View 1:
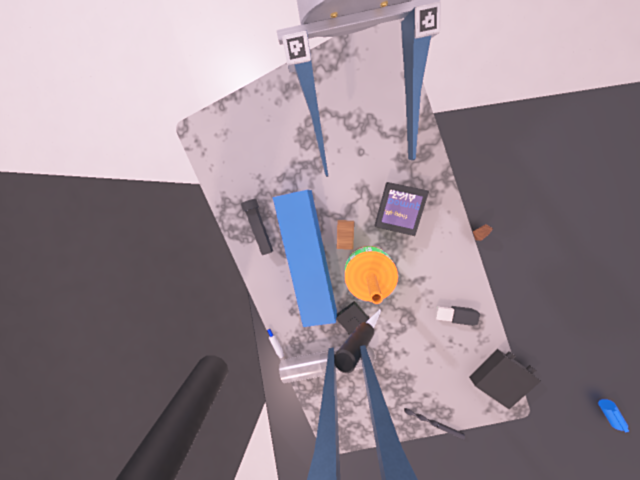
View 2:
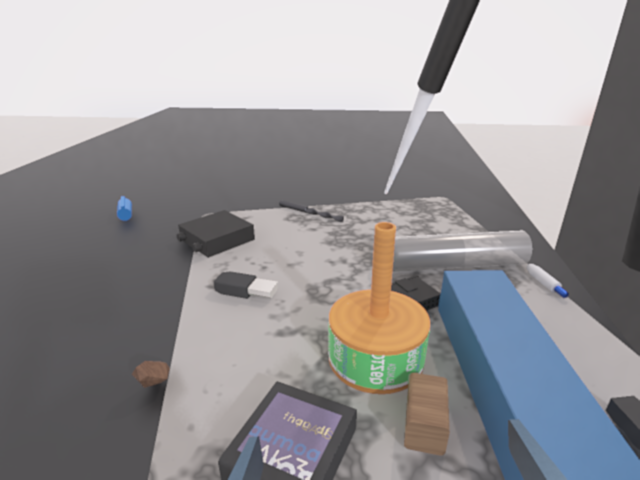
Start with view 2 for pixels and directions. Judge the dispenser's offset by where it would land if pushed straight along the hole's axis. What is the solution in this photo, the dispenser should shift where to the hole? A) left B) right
B
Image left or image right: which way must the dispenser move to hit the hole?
Image right
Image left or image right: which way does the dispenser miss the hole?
Image left
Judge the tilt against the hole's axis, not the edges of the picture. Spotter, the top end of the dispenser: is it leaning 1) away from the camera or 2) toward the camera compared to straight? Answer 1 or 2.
2
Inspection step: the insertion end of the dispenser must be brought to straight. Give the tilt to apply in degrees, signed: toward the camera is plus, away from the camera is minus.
12°
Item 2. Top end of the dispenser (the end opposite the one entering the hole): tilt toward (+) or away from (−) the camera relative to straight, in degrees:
12°
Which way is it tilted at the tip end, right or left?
left
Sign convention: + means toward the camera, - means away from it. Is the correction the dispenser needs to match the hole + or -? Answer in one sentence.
The correction is +.
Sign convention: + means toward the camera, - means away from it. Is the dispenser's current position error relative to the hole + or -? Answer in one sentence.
The error is -.
